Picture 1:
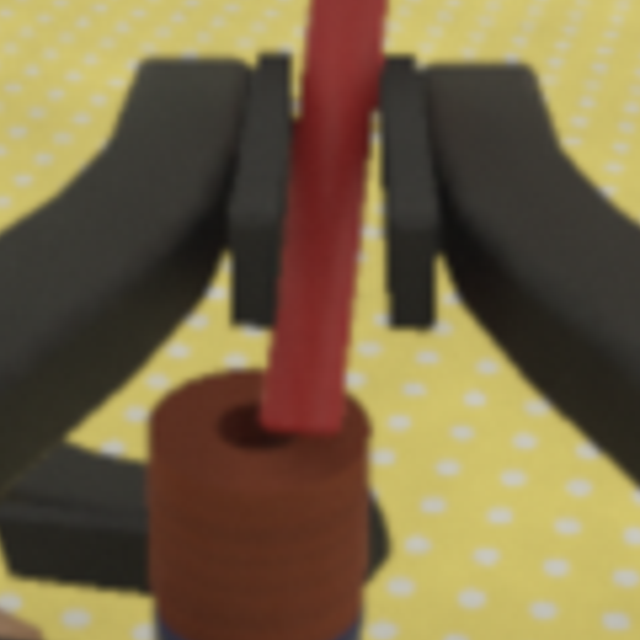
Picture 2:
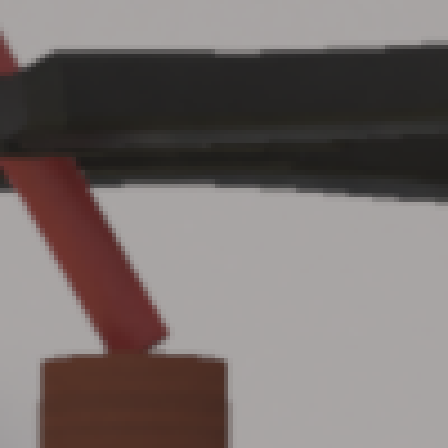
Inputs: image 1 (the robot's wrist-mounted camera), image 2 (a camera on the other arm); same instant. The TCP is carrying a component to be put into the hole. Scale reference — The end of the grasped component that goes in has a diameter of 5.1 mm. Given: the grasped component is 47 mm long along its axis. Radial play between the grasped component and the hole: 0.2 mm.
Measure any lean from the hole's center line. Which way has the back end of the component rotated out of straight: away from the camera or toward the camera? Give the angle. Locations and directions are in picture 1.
Away from the camera, 30°

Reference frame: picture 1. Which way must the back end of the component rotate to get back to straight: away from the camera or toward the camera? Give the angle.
Toward the camera, 30°

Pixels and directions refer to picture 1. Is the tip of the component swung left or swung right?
It's swung left.

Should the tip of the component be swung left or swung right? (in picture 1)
It should be swung right.

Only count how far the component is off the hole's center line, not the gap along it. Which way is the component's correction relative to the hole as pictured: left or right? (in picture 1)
Left

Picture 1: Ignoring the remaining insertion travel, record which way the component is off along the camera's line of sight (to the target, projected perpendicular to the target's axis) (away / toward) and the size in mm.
Toward, 2.1 mm
